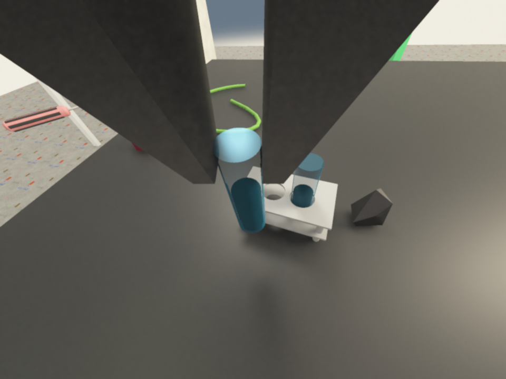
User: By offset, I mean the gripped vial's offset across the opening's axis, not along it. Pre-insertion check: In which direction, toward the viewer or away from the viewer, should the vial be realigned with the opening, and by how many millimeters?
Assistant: Away from the viewer, 31.5 mm
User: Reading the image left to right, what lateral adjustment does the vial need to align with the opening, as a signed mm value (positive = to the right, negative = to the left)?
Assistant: +14.9 mm
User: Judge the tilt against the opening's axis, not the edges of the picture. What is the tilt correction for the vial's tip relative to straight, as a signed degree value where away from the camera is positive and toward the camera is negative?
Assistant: -7°
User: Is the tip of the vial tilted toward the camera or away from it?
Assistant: away
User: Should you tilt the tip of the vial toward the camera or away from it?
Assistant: toward
